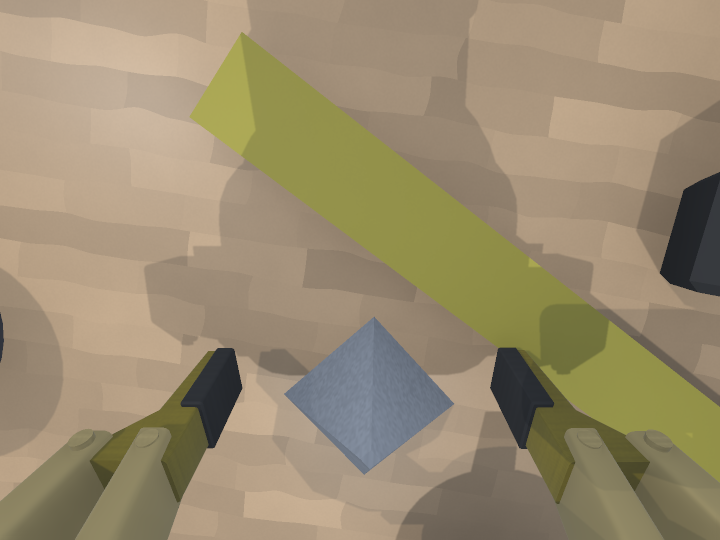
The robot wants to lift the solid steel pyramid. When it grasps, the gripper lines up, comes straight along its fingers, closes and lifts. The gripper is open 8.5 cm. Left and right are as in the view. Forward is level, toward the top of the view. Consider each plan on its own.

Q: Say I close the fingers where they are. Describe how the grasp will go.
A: It slips out of the fingers as they lift.

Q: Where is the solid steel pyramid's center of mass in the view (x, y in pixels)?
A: (369, 412)

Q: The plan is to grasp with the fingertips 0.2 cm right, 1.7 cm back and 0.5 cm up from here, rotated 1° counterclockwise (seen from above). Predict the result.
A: It slips out of the fingers as they lift.
